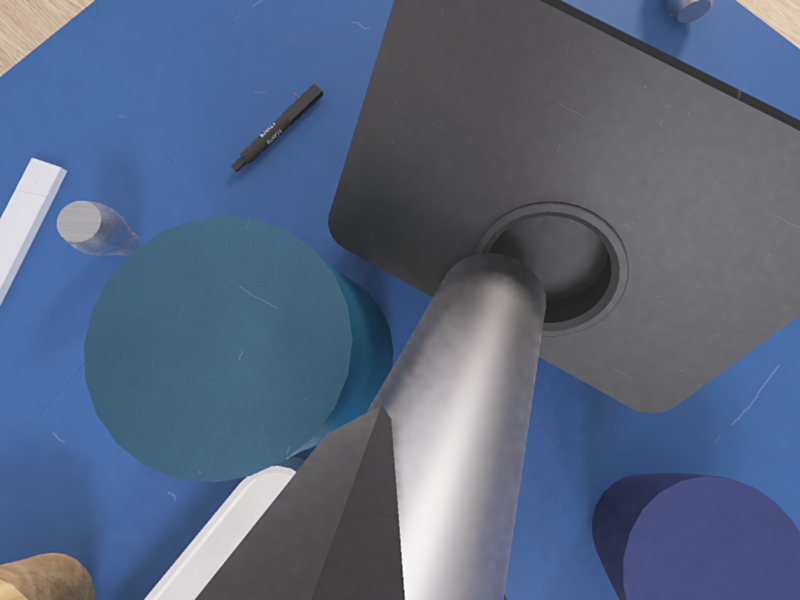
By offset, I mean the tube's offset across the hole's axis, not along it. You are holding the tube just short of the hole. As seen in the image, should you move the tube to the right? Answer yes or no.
Yes

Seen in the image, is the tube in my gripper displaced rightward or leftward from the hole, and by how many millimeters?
Leftward, 14.7 mm

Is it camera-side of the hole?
No.
